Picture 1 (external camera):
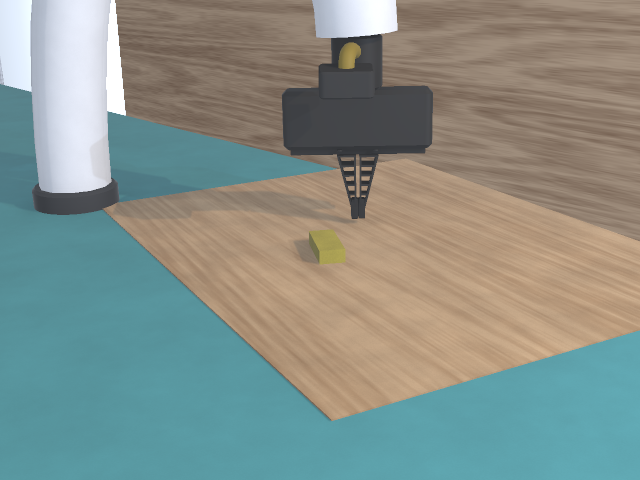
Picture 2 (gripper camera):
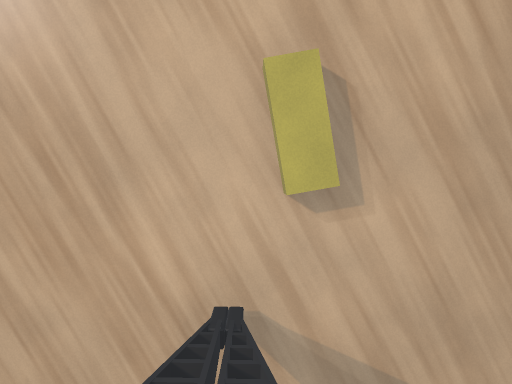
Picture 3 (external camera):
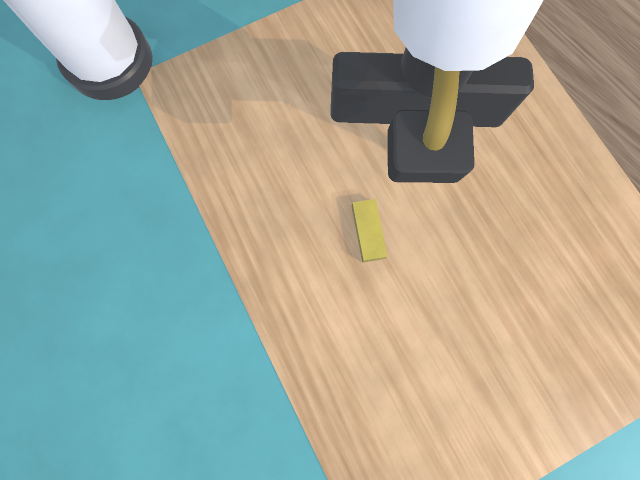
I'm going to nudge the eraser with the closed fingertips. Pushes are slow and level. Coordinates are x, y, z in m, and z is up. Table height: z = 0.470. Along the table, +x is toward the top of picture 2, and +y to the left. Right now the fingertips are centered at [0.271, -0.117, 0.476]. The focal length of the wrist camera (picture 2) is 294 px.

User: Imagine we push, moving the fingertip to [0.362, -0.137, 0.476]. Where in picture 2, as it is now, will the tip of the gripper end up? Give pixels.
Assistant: [275, 108]

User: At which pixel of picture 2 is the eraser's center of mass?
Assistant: [300, 125]

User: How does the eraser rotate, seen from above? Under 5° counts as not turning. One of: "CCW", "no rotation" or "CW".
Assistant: CW
